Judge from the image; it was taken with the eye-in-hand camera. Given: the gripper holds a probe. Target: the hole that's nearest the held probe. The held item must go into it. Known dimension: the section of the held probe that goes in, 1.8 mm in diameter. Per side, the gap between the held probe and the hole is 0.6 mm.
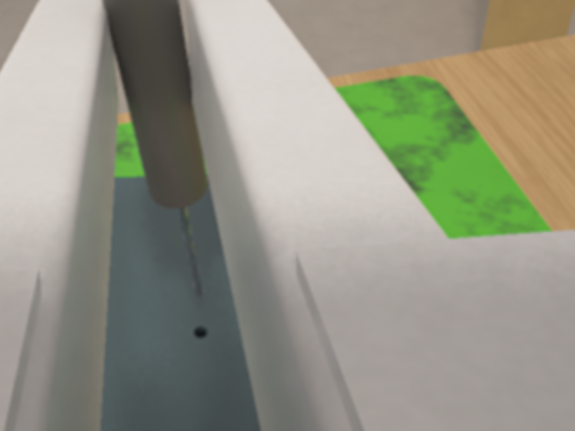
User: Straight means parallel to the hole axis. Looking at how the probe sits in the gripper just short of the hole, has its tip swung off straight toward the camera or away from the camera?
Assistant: Its tip has swung 7° away from the camera.
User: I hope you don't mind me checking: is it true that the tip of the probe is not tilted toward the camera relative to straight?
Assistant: Yes
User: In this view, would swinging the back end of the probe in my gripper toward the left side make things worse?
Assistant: Yes
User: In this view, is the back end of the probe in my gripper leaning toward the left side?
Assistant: Yes
